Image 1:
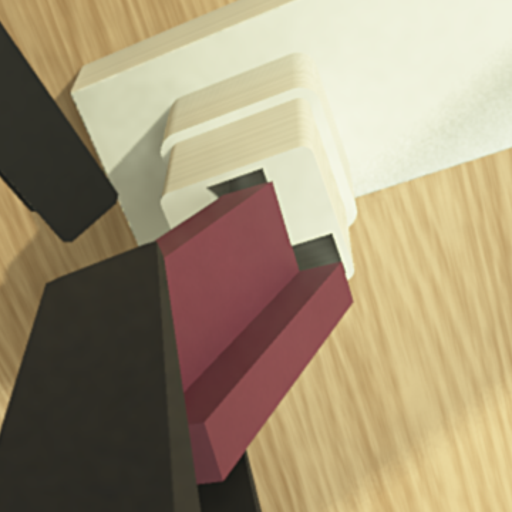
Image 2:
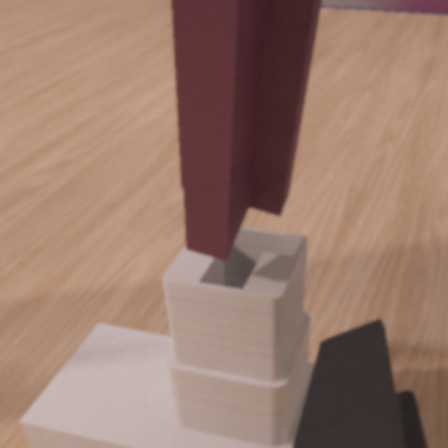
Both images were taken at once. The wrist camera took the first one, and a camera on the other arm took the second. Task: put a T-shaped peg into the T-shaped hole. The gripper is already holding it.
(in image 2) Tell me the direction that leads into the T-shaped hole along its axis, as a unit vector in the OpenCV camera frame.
[0.01, 0.73, 0.68]
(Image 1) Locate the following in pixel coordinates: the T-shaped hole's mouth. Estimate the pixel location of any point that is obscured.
[256, 236]
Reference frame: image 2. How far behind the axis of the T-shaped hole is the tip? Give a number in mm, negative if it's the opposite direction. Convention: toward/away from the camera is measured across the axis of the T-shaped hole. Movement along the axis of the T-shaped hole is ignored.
-0.6
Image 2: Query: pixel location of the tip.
[223, 216]
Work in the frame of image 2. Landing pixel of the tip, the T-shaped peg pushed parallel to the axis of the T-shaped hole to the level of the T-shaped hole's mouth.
[226, 258]
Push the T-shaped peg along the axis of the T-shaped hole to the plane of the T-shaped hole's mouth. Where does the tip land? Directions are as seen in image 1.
[266, 225]
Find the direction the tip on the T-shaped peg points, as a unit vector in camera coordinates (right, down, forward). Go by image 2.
[-0.09, 0.47, 0.88]
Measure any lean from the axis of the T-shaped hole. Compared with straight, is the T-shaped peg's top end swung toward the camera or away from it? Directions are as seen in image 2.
The top end is swung toward the camera.
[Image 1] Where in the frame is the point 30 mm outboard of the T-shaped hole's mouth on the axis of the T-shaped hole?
[254, 320]
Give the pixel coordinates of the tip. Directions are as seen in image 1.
[266, 252]
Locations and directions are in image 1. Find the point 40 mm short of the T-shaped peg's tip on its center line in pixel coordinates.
[189, 322]
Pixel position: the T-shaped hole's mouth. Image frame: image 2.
[238, 256]
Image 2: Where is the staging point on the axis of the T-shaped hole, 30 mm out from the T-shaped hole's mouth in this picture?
[232, 125]
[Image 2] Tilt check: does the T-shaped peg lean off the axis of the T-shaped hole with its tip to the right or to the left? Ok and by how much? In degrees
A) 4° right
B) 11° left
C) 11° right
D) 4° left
D
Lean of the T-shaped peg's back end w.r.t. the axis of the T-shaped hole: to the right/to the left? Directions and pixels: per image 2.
right
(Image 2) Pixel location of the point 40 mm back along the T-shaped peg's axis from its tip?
[230, 38]
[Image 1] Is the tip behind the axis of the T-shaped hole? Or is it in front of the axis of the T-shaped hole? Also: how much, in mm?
in front, 2.2 mm
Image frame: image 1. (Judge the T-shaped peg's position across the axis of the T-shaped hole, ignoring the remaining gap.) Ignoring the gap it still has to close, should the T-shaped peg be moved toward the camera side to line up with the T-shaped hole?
No
